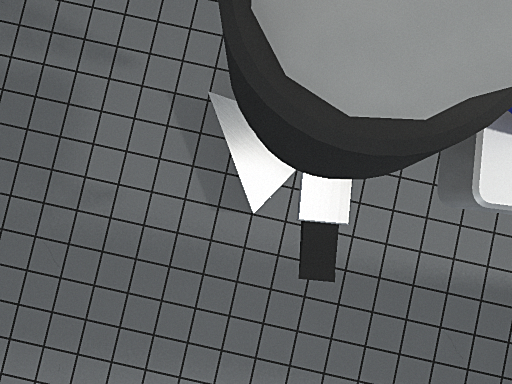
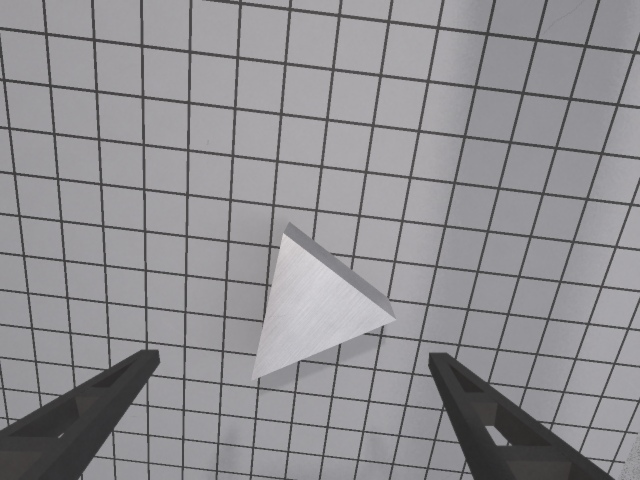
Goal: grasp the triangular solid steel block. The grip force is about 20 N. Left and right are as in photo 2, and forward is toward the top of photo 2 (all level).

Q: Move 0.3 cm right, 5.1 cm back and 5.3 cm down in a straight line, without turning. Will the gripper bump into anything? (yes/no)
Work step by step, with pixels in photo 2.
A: Path of the gripper's tip: (292, 357) to (312, 387)
Height above the table: 9.5 cm to 4.1 cm
Nothing is in the way.
Answer: no
